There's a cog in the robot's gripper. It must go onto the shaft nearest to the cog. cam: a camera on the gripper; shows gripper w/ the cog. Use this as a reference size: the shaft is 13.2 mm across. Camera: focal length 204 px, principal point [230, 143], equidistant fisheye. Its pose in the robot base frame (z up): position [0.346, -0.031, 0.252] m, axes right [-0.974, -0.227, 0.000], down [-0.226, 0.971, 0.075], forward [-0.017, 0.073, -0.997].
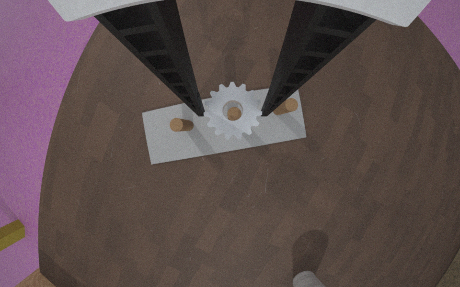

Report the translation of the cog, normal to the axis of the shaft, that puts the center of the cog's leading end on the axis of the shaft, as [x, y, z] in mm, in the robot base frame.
[-1.7, -0.3, 0.0]
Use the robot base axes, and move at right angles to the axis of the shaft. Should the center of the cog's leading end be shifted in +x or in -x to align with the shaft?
-x
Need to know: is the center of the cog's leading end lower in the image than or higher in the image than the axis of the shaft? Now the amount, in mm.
0 mm
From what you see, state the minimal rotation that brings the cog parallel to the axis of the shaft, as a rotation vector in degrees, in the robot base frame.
[-1, -1, 0]
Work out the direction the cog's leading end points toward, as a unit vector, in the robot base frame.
[-0.02, 0.02, -1.00]
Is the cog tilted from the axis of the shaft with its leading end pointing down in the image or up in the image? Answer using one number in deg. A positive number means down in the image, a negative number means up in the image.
1.2
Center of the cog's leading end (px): [232, 111]
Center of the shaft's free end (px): [234, 113]
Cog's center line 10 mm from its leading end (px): [232, 110]
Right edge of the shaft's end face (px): [241, 113]
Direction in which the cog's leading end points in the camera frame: [0.01, -0.05, 1.00]
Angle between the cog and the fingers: 16.2 degrees
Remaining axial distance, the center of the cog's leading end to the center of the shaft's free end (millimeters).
Can't tell exactly from nearly end-on: probably 13 to 33 mm. A look from the side would settle it.
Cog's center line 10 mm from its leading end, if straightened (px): [233, 110]
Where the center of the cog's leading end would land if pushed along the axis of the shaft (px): [232, 113]
